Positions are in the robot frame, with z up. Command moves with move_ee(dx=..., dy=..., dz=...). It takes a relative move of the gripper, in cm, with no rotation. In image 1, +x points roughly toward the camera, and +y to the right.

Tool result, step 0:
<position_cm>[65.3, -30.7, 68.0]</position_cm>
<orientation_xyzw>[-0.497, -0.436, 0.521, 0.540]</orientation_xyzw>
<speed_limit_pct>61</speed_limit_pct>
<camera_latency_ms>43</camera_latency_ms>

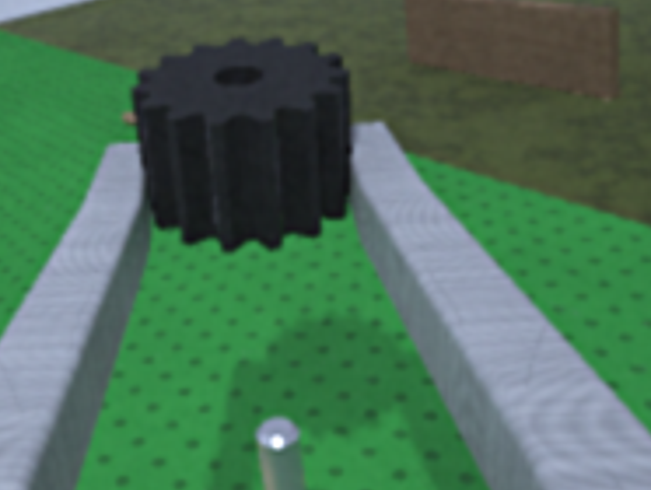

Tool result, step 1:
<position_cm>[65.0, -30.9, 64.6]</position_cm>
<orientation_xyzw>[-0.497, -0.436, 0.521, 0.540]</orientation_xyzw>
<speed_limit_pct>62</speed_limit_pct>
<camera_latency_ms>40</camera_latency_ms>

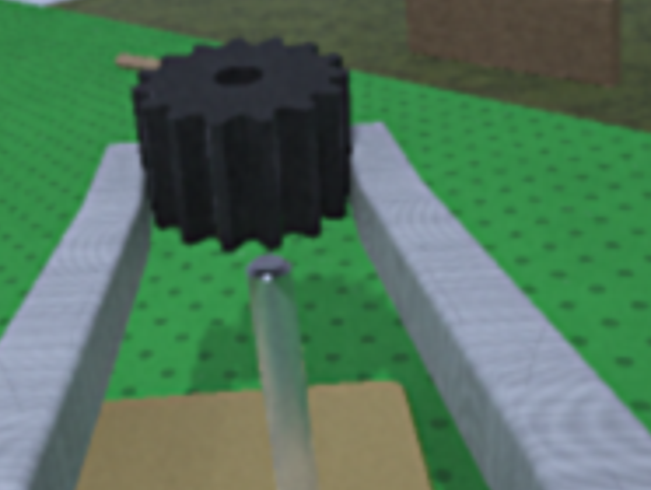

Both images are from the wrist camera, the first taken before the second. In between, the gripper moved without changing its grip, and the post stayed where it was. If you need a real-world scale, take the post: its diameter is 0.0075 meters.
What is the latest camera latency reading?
40 ms
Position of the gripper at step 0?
[65.3, -30.7, 68.0]
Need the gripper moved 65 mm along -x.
move_ee(dx=-6.5, dy=0.0, dz=0.0)
